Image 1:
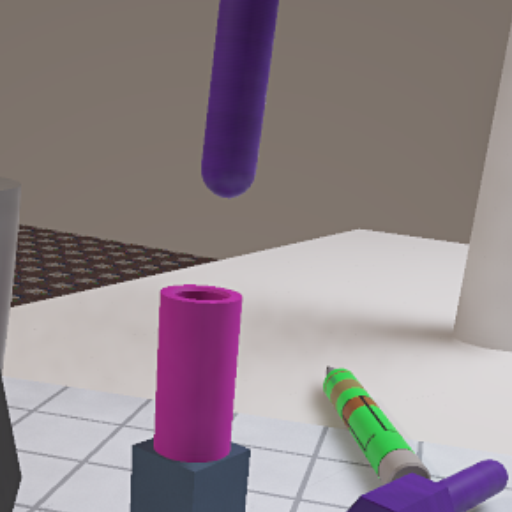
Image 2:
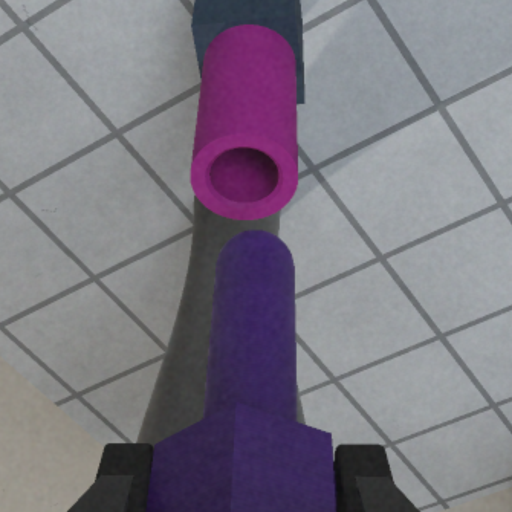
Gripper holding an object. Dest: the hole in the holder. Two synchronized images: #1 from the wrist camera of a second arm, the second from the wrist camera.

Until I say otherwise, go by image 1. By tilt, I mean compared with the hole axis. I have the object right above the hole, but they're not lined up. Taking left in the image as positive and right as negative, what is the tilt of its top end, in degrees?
-3°
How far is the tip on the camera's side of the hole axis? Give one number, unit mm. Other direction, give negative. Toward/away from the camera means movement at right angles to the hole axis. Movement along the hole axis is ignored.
-0.2
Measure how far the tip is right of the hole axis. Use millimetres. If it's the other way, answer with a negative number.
+4.4
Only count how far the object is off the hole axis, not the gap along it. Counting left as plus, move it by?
4.4 mm
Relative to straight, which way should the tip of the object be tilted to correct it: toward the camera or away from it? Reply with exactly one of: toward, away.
away
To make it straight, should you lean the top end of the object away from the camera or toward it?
toward
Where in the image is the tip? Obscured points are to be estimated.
(225, 197)
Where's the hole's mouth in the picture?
(201, 293)
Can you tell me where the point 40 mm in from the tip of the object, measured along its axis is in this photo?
(246, 20)
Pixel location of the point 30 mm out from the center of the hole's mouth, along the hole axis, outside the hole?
(208, 173)
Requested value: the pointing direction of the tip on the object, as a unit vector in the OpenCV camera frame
[-0.13, 0.93, 0.35]
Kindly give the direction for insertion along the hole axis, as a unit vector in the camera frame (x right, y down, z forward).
[-0.07, 0.91, 0.40]
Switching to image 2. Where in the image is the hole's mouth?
(244, 178)
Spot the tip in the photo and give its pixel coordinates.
(256, 245)
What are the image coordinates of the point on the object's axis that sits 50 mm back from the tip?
(248, 460)
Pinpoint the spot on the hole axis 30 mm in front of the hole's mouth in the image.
(239, 280)
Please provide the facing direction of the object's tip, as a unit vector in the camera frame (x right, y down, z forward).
[0.03, -0.55, 0.84]
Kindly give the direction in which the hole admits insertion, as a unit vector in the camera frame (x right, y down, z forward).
[0.03, -0.61, 0.79]
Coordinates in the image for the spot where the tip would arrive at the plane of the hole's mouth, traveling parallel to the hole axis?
(258, 165)
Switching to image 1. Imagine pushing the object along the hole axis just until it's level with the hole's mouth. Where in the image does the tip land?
(218, 294)
